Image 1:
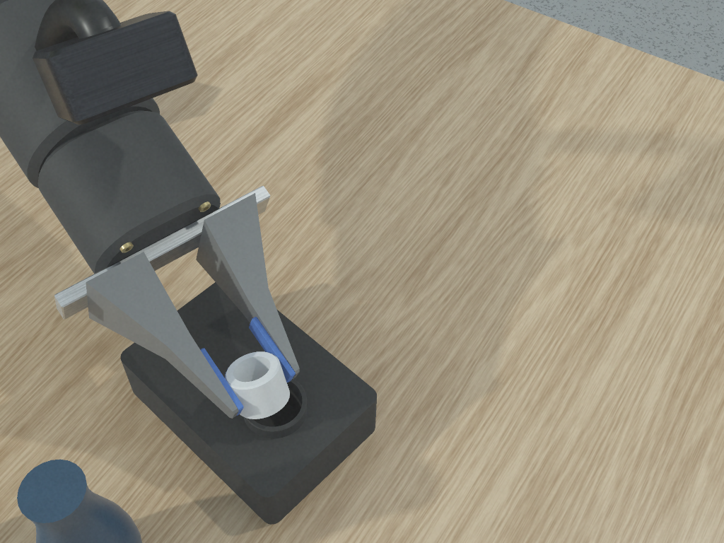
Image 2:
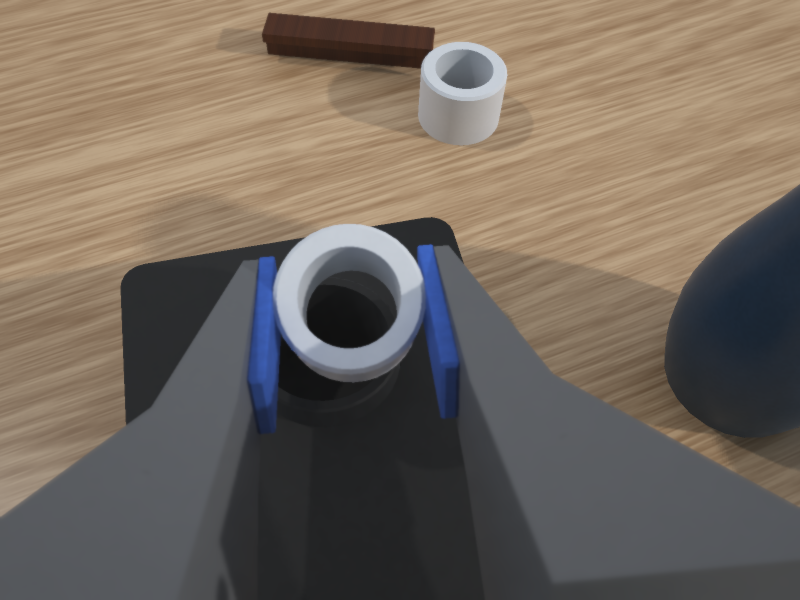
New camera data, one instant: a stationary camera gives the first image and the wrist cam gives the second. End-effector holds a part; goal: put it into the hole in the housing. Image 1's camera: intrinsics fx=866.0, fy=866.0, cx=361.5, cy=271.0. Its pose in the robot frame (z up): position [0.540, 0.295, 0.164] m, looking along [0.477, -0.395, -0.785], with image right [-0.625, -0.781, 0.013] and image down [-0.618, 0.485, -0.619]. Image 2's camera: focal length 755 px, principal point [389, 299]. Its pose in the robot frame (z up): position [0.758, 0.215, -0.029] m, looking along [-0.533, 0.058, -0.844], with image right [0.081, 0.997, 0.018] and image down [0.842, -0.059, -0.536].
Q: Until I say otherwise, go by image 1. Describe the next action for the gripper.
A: Swing the part's top 9° to the right and 20° nearer to the camera, pivoting on its bottom. Shift the part 4.2 mm to the right and 2.5 mm further from the camera. Then guide it straight in.

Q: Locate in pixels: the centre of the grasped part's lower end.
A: [263, 399]

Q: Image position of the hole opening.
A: [274, 401]

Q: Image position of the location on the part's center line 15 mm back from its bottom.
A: [252, 370]

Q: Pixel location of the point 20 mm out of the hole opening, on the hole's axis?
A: [270, 375]

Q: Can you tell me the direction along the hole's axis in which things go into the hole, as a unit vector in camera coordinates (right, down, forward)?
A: [-0.01, 0.62, 0.79]

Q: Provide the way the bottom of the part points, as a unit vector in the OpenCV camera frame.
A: [0.21, 0.81, 0.54]

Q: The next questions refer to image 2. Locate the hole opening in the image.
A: [323, 340]

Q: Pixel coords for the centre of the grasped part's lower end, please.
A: [351, 314]

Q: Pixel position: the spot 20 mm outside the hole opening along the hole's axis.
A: [316, 273]

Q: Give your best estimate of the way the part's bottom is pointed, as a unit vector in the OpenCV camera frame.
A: [-0.03, 0.18, 0.98]

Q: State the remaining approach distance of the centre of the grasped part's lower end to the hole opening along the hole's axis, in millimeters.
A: 7.3 mm

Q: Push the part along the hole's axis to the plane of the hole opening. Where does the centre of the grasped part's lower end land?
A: [352, 337]

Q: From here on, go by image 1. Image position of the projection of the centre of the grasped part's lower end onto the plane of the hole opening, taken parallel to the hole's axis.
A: [264, 408]

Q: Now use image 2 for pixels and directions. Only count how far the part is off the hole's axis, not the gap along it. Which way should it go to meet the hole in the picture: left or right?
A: Left
